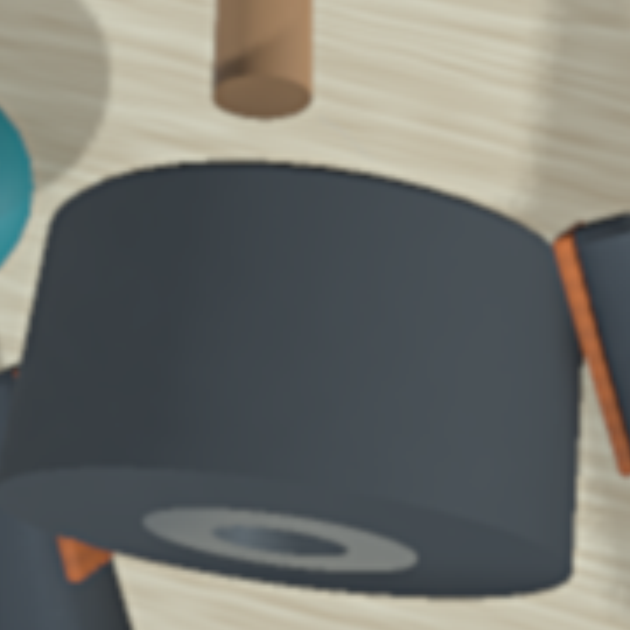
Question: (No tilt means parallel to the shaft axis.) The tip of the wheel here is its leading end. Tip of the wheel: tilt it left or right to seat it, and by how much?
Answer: Left by 6°

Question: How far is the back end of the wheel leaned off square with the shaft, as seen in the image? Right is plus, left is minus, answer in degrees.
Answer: -6°

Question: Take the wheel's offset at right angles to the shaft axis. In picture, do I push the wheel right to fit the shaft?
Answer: No

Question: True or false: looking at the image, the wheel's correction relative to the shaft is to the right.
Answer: False

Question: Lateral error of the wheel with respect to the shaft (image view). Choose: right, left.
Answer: Right
